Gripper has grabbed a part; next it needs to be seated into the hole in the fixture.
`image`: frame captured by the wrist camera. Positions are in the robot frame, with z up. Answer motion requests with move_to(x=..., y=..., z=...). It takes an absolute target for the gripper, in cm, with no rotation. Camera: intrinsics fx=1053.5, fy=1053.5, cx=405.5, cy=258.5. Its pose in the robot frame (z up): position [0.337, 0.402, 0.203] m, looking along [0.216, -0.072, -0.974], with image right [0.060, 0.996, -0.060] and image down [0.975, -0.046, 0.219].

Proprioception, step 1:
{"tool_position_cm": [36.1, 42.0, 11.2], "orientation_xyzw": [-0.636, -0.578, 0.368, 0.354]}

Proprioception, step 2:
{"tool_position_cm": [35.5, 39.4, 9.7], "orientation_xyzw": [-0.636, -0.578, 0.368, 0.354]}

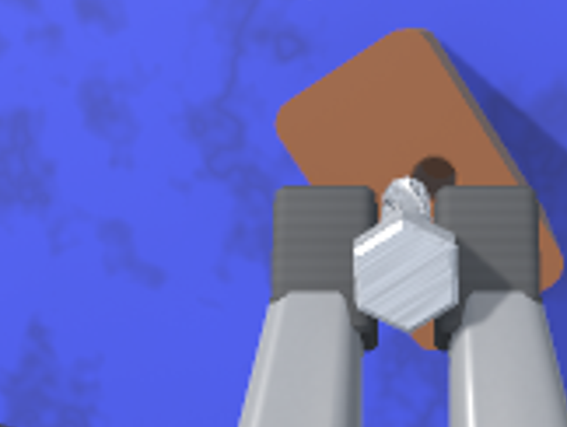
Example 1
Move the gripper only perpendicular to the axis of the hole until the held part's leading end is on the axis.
move_to(x=35.7, y=39.7, z=9.7)
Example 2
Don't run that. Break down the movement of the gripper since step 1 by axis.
[-0.6, -2.6, -1.5]
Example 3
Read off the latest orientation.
[-0.636, -0.578, 0.368, 0.354]
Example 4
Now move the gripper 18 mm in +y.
move_to(x=35.5, y=41.2, z=9.7)
